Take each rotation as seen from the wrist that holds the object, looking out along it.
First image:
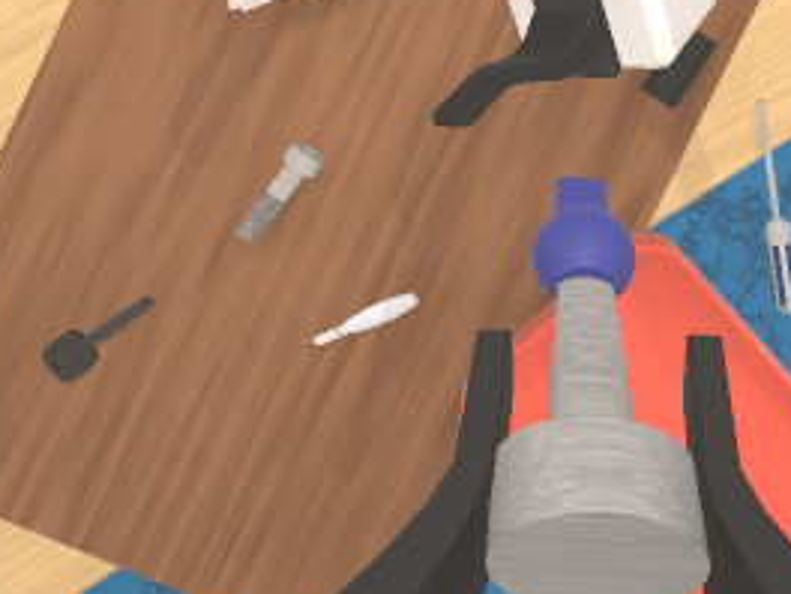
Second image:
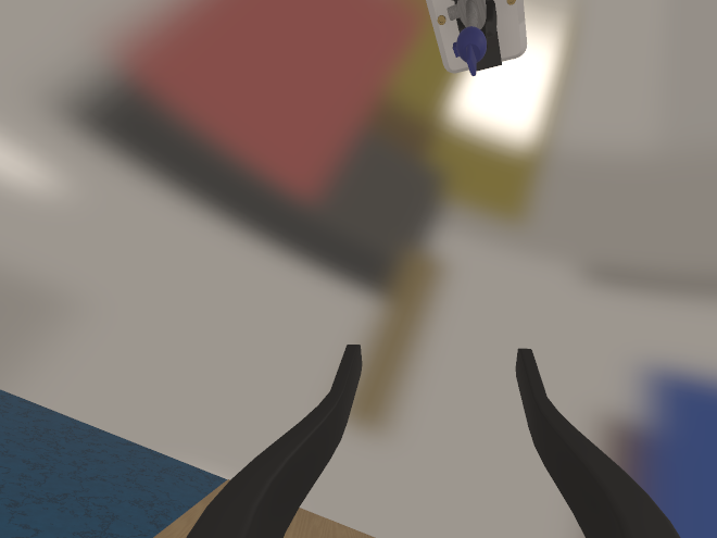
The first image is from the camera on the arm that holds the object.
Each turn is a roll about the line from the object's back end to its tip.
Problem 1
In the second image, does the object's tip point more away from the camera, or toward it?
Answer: toward
